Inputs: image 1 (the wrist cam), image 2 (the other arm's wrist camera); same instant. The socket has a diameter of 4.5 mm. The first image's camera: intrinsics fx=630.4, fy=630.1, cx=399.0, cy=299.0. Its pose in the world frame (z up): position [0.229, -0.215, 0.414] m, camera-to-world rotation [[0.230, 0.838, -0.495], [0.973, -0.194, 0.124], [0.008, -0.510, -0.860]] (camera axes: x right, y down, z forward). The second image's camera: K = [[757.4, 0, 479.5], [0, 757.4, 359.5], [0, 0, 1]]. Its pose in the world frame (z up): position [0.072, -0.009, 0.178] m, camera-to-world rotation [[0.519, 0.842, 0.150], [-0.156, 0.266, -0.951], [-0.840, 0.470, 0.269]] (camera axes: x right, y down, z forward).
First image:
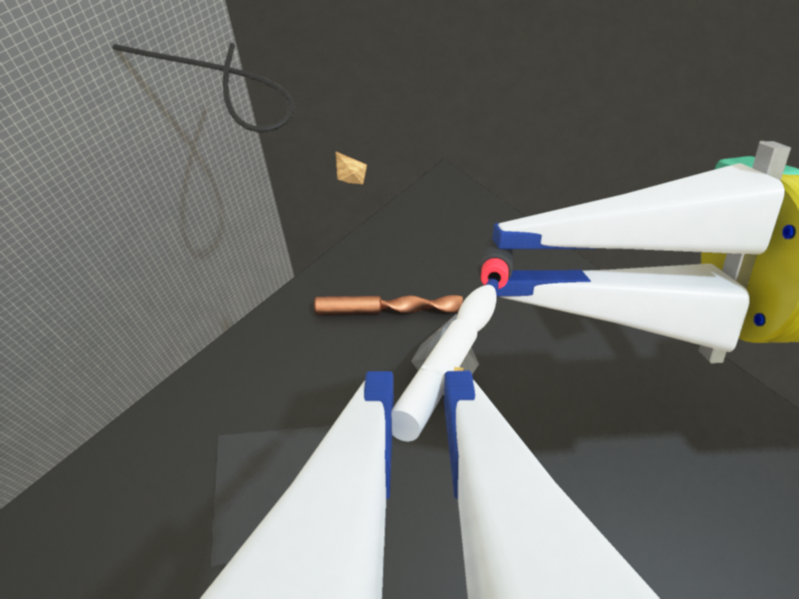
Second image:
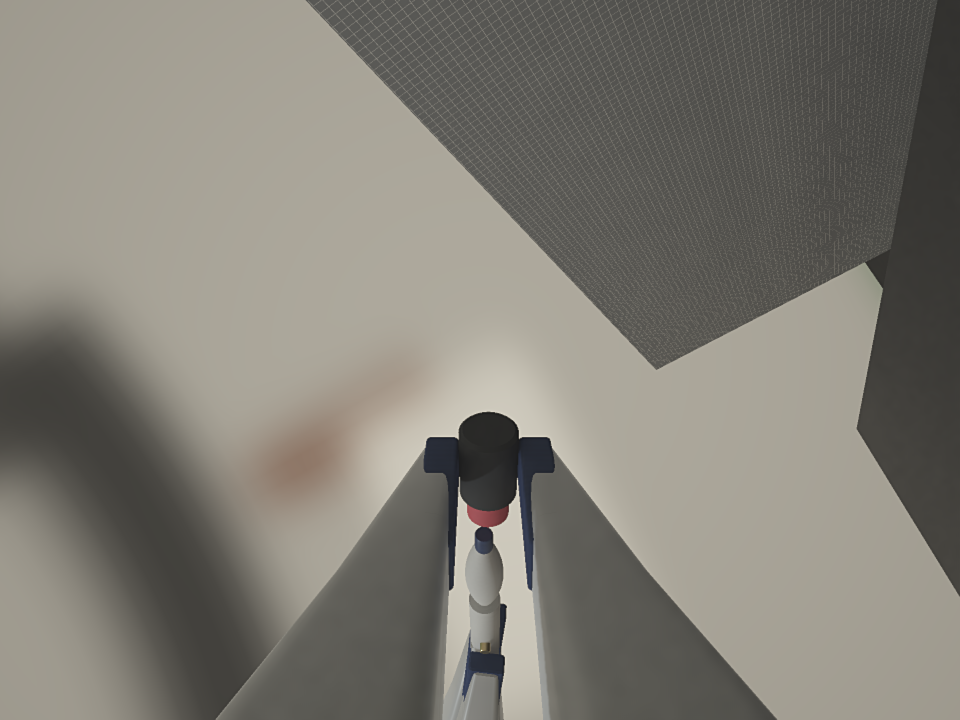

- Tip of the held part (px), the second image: (483, 533)
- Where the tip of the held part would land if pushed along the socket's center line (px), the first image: (493, 275)
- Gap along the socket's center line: 7.3 mm
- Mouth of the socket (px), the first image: (494, 277)
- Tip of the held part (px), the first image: (493, 284)
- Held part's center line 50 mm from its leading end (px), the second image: (484, 623)
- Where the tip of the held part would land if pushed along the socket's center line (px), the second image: (483, 511)
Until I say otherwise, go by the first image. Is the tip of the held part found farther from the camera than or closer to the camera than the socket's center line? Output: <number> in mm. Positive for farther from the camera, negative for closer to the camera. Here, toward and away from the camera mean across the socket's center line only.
-0.9
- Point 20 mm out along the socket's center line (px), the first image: (492, 303)
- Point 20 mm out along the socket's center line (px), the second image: (487, 571)
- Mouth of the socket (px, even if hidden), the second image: (487, 512)
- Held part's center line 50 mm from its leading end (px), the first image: (445, 359)
